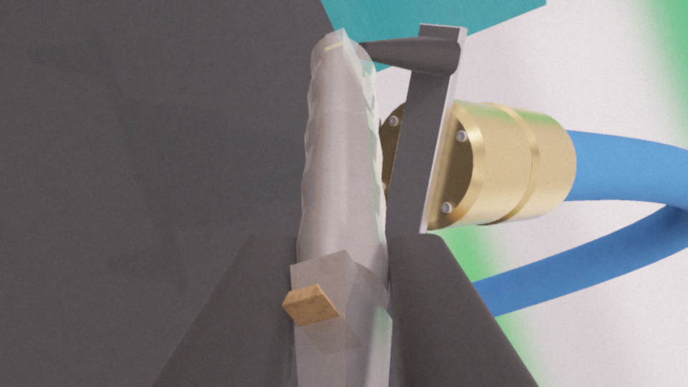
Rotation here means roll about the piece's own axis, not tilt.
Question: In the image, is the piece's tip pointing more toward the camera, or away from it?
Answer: Away
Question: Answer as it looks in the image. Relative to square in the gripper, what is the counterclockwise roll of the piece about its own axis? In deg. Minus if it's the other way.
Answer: +24
